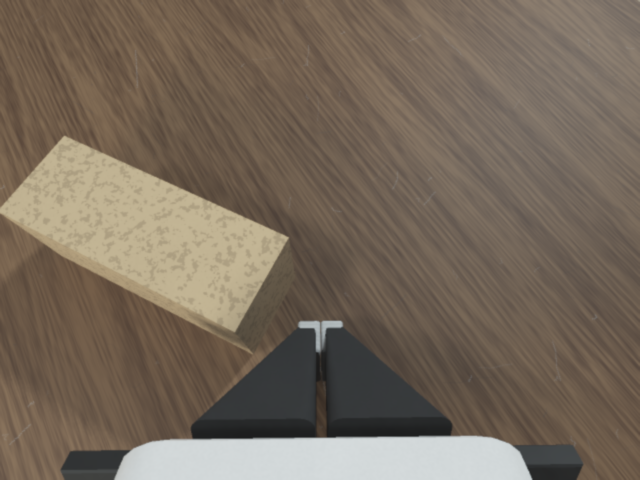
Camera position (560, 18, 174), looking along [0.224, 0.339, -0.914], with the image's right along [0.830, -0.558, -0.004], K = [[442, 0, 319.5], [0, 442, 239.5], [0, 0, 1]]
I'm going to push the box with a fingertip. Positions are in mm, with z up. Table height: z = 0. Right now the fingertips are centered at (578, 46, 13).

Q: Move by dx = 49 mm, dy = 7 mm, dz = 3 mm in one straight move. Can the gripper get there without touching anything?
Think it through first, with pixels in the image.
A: Path of the gripper's tip: (320, 336) to (414, 249)
Height above the table: 13 mm to 15 mm
Nothing is in the way.
Answer: Yes
